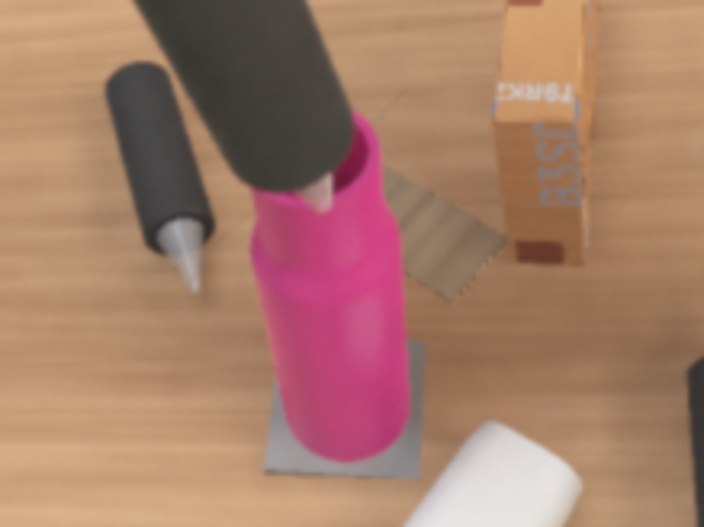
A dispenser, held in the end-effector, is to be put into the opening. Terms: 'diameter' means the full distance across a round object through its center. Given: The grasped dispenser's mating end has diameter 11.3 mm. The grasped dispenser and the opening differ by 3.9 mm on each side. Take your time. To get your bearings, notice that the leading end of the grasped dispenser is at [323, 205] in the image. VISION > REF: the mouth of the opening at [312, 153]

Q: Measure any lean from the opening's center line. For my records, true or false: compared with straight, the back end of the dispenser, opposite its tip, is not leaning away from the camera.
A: True
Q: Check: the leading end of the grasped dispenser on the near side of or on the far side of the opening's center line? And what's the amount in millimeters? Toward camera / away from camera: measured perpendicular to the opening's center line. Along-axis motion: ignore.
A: near side, 24.5 mm
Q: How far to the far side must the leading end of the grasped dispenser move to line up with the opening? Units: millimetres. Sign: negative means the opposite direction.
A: 24.5
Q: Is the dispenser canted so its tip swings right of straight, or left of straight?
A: Right
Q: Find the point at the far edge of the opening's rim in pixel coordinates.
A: [306, 109]
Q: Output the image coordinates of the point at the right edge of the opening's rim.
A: [368, 145]
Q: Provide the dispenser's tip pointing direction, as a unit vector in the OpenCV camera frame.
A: [0.30, 0.53, 0.80]
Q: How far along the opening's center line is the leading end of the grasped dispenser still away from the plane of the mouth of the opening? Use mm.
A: 19.0 mm
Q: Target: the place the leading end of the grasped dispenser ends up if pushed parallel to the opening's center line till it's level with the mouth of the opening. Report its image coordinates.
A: [332, 274]
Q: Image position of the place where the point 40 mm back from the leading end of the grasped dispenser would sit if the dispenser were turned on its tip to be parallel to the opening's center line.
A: [298, 17]
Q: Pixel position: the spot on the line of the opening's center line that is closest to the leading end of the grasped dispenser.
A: [302, 79]
